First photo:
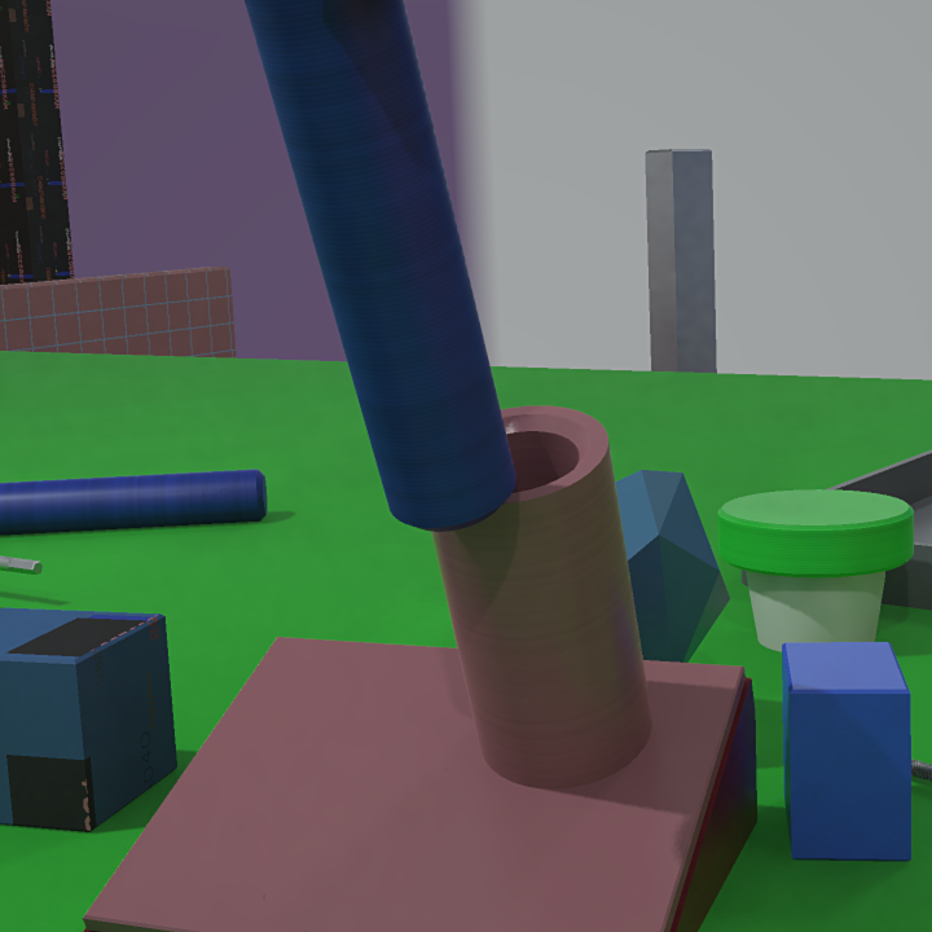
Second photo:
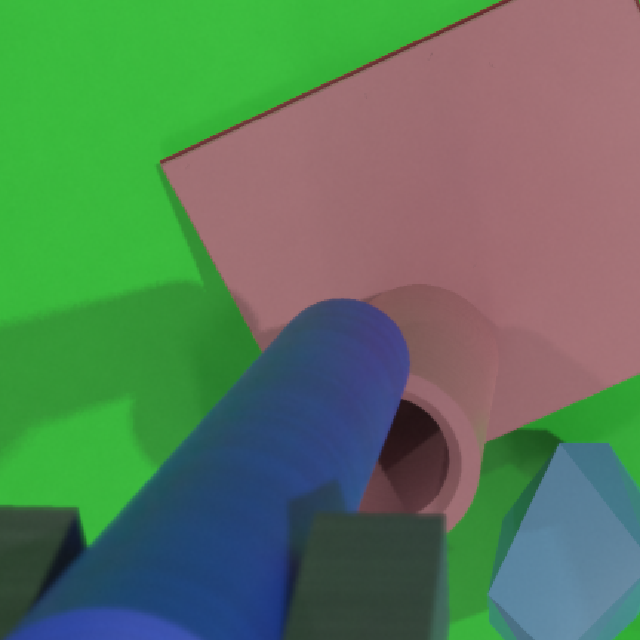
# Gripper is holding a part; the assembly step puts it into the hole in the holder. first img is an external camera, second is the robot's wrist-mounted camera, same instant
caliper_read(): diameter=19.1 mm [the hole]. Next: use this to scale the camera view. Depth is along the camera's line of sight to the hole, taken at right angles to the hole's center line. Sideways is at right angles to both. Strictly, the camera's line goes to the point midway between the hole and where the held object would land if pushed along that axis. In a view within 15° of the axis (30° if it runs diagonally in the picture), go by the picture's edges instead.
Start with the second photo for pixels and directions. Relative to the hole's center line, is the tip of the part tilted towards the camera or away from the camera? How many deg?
2.2° away

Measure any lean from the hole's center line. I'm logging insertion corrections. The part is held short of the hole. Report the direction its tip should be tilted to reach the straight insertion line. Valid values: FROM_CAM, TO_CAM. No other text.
TO_CAM

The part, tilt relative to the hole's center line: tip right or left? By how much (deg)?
0.1° left

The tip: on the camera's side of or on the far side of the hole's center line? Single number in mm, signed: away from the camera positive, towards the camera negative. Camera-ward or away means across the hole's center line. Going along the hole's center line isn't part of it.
-12.4

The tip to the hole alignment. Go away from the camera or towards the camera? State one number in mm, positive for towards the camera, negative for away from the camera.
-12.4

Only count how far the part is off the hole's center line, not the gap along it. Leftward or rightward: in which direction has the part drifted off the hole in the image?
Leftward

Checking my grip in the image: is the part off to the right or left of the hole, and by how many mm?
Left, 10.6 mm

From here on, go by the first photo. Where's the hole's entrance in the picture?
(512, 452)

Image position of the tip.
(455, 502)

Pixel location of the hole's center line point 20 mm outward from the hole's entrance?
(489, 329)

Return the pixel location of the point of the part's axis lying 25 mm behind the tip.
(413, 343)

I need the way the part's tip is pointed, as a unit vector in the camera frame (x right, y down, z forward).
[0.21, 0.84, 0.49]

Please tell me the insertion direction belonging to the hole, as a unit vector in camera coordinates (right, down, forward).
[0.18, 0.86, 0.49]

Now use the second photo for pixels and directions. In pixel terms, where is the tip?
(345, 359)

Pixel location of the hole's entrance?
(380, 463)

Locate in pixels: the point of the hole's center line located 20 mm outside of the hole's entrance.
(357, 521)

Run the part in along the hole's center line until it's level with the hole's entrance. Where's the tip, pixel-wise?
(347, 356)

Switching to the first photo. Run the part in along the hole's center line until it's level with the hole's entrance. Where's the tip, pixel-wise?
(457, 511)

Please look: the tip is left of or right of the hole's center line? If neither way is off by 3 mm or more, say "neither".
Left

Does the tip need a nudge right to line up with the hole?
Yes
